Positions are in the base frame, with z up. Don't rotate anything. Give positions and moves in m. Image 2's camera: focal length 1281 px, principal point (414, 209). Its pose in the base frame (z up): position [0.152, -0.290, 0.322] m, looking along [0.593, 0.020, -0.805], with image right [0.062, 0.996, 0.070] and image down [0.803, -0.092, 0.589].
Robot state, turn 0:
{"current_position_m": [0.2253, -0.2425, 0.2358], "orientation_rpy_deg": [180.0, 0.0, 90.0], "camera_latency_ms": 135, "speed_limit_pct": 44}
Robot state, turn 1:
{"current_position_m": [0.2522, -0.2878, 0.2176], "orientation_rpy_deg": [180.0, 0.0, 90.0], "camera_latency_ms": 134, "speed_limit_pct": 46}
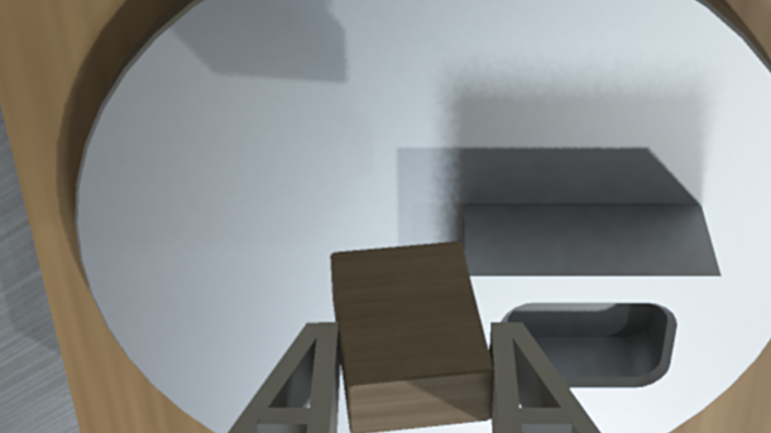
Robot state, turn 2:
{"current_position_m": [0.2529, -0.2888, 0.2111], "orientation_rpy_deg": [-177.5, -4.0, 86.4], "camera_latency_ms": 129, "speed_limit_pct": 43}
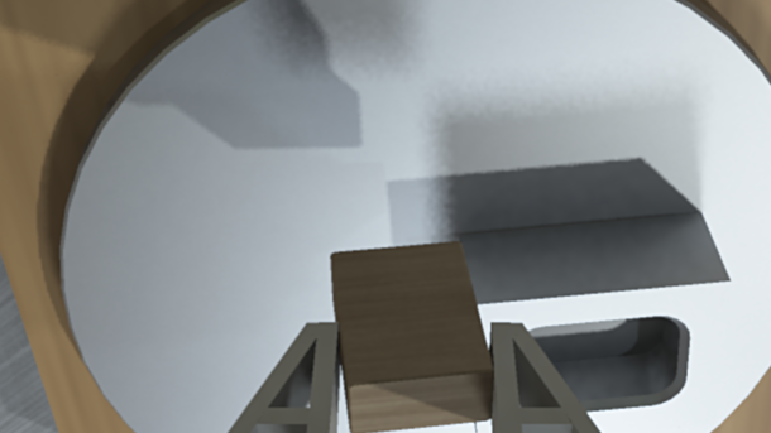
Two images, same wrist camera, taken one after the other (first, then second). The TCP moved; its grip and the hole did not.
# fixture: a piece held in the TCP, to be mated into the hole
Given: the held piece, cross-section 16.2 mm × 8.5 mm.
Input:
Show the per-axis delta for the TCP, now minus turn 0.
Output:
[0.0276, -0.0463, -0.0247]
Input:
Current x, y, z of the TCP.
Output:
[0.2529, -0.2888, 0.2111]
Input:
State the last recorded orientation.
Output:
[-177.5, -4.0, 86.4]
